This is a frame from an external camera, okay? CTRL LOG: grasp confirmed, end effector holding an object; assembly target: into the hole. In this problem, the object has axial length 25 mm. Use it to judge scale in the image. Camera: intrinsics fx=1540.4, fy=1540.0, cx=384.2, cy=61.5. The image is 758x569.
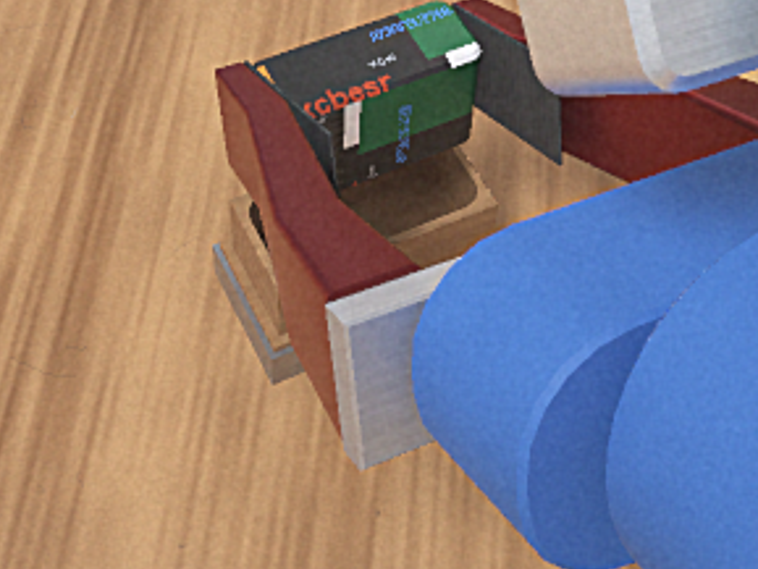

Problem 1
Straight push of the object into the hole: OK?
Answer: Yes. It's lined up and straight, so push it straight in.
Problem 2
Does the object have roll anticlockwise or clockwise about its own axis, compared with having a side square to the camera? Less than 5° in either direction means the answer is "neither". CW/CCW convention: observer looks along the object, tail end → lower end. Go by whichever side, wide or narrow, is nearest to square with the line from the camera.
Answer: Anticlockwise
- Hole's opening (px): (364, 200)
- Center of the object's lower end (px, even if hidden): (363, 146)
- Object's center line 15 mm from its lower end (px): (365, 95)
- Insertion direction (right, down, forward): [-0.03, 0.66, 0.75]
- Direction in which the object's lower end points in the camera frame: [-0.03, 0.66, 0.75]
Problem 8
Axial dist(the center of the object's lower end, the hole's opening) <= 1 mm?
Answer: No
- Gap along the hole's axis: 15.7 mm
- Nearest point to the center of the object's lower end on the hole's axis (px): (366, 151)
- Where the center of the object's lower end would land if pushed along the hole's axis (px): (361, 196)
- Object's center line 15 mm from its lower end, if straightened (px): (365, 95)
